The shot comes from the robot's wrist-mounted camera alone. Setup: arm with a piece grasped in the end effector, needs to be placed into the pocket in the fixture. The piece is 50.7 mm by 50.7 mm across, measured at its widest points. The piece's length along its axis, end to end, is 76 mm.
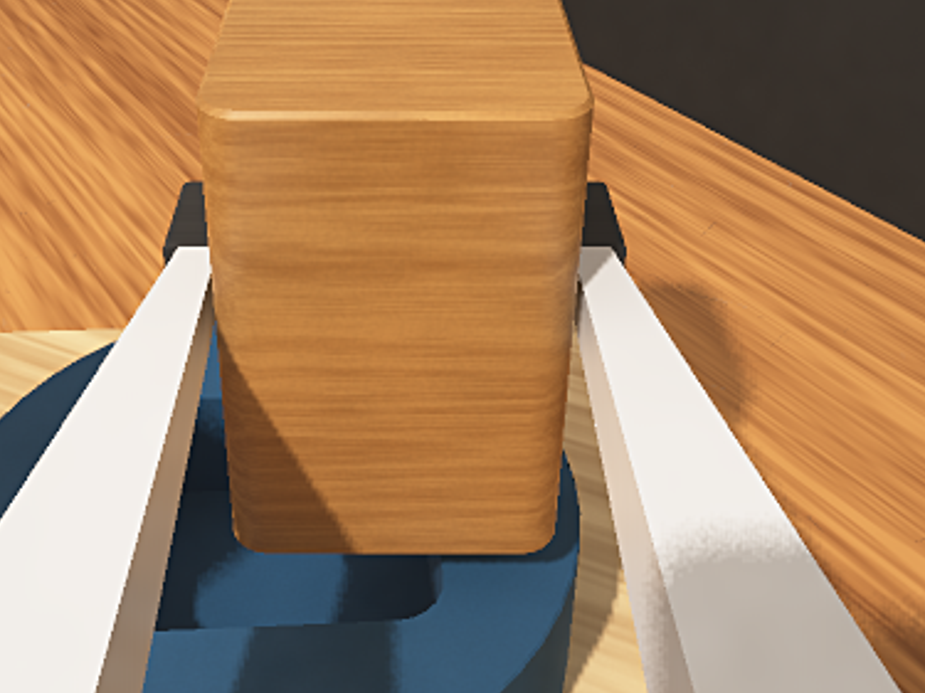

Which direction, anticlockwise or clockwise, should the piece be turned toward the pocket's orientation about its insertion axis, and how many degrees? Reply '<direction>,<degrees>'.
anticlockwise,3
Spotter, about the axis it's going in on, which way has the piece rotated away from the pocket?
Clockwise
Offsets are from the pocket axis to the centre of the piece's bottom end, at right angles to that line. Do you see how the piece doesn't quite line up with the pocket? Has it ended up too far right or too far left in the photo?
It's ended up too far right.
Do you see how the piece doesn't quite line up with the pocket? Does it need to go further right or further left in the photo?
It needs to go further left.
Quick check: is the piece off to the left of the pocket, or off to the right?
It's off to the right.
